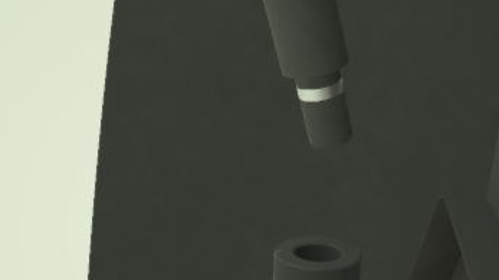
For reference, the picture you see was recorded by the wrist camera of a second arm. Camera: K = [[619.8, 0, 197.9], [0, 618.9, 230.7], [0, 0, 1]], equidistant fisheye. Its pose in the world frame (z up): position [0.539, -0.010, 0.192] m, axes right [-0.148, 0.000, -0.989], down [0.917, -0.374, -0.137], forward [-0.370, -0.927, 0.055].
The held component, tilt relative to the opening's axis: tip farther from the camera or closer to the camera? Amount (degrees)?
Farther, 12°

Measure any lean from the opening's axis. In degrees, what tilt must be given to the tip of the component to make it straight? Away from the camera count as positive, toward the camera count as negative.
-12°

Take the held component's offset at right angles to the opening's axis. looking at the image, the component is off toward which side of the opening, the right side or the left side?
the right side

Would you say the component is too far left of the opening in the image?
No

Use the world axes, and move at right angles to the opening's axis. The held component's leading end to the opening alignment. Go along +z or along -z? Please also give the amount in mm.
+z, 3.7 mm

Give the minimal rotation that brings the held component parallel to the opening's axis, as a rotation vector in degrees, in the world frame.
[-8, -11, 11]

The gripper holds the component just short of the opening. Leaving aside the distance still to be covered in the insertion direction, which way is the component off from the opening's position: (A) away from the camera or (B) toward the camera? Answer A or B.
A

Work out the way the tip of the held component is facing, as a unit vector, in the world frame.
[0.55, -0.76, -0.36]
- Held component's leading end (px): (331, 139)
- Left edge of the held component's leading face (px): (310, 142)
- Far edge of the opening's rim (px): (318, 242)
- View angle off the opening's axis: 68°
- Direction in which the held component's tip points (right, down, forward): [0.28, 0.83, 0.48]
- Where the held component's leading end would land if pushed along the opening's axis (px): (327, 231)
